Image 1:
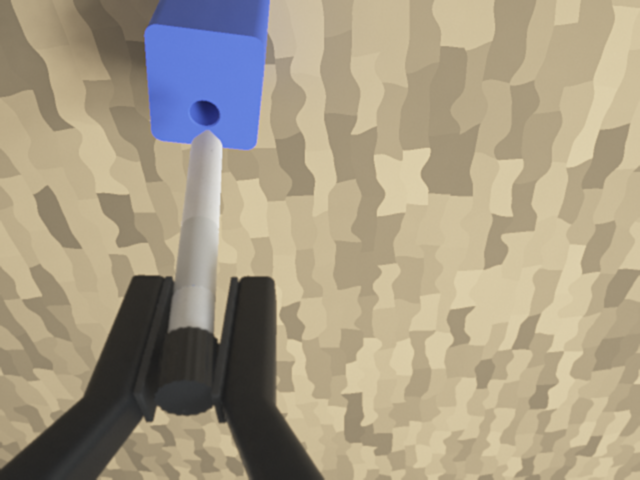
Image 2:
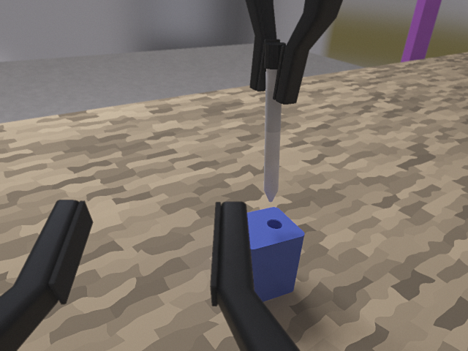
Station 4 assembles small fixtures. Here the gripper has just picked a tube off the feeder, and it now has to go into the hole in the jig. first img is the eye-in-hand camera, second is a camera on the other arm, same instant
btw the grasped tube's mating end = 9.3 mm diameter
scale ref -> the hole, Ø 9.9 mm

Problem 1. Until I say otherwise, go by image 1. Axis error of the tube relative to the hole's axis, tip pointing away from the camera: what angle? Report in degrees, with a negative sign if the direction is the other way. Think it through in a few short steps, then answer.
If it were straight, the tube would be seen about 34° from end-on
It's seen about 30° from end-on
Its tail end leans 34 - 30 = 4° toward the camera, so its tip points away from the camera
So: 4
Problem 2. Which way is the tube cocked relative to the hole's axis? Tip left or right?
left
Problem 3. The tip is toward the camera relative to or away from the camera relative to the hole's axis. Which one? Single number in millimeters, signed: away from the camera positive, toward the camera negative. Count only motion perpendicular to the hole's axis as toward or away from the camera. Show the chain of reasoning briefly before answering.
Image 1: tip at (207, 133), hole at (204, 114)
Image 2: tip at (270, 201), hole at (274, 223)
Let g be the gap along the axis, d the offset away from image 1's camera, and s the offset to the right in image 1
s ≈ 2.4 mm
In image 1 it looks 5.4 mm out along the axis: 0.54 g + 0.84 d - 0.01 s = 5.4
In image 2 it looks 13.9 mm out along the axis: 0.83 g + 0.25 d + 0.5 s = 13.9
Solving: g = 16.6 mm, d = -4.2 mm
So: -4.2
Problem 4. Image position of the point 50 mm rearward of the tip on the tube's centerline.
(199, 236)
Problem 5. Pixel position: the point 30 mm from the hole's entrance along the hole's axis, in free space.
(191, 167)
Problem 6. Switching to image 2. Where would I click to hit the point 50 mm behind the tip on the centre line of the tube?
(272, 126)
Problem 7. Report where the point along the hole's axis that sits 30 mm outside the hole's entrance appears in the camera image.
(280, 184)
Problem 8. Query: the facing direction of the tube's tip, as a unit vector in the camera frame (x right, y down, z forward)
[0.01, 0.90, 0.43]
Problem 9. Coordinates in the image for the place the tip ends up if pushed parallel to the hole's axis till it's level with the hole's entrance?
(267, 222)
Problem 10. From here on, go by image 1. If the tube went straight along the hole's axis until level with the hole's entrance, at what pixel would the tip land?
(213, 105)
